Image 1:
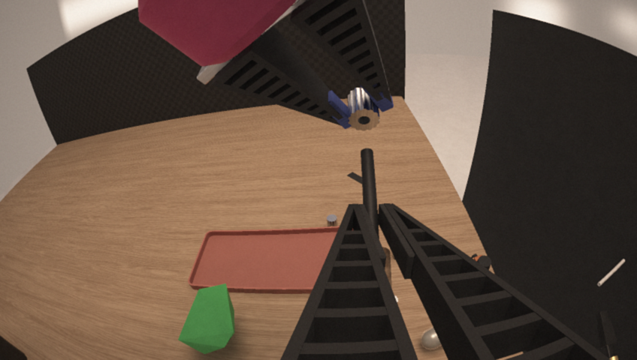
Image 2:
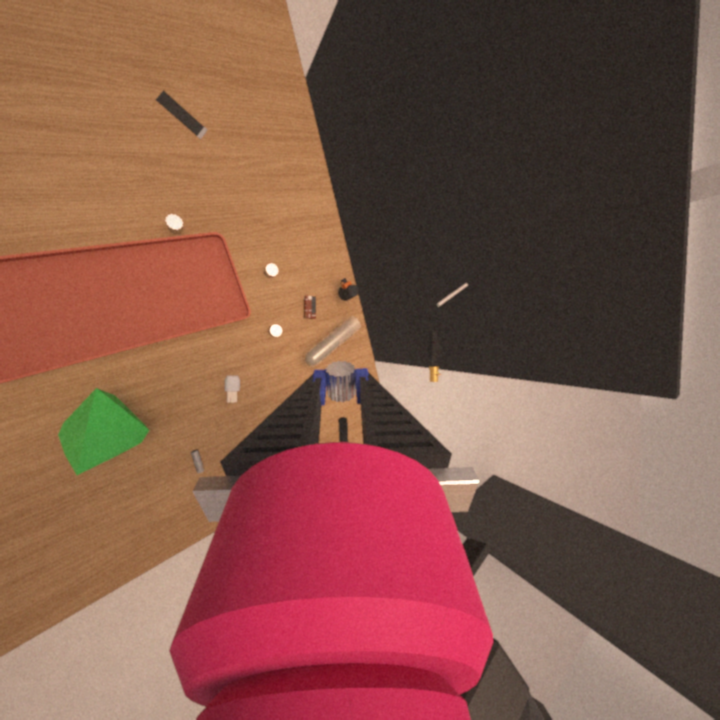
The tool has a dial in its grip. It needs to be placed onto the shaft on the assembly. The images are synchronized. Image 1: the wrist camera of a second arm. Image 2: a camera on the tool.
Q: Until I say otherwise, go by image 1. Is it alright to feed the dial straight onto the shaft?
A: Yes. It's lined up and straight, so guide it straight on.
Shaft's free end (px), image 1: (366, 152)
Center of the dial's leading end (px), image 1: (364, 120)
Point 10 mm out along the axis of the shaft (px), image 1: (365, 135)
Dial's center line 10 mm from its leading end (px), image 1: (362, 106)
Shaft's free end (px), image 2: (342, 419)
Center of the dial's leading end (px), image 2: (341, 393)
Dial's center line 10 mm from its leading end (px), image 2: (340, 379)
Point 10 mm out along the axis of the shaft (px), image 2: (342, 407)
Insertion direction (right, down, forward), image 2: [0.01, 0.86, 0.52]
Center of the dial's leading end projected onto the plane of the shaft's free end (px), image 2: (342, 419)
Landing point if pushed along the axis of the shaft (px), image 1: (366, 152)
